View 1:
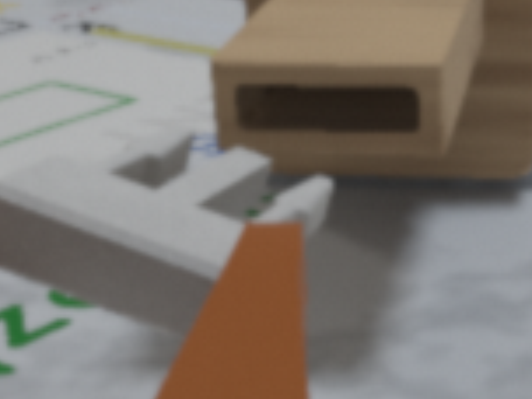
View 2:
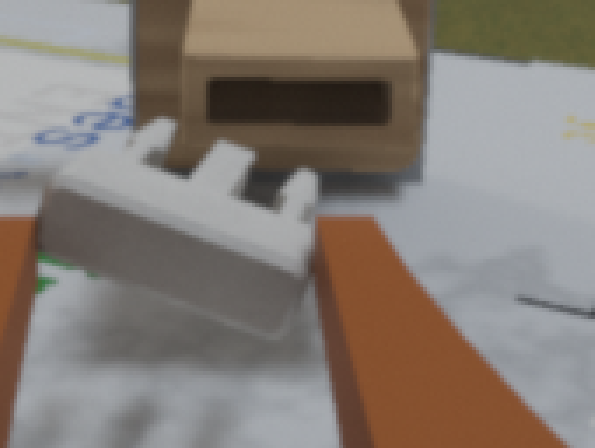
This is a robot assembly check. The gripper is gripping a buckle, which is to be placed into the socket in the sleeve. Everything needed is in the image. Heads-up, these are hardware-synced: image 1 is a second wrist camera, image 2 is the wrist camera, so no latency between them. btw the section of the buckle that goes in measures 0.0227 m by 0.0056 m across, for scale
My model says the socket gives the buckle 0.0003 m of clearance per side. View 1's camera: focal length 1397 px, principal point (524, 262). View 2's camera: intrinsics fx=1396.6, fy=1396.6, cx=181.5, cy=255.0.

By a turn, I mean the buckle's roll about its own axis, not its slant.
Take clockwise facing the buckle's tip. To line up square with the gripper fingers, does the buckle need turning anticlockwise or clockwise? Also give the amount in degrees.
18° clockwise

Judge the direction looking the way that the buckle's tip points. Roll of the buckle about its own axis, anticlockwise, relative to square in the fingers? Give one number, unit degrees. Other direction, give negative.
-18

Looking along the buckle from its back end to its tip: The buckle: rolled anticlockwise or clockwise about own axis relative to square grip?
Clockwise
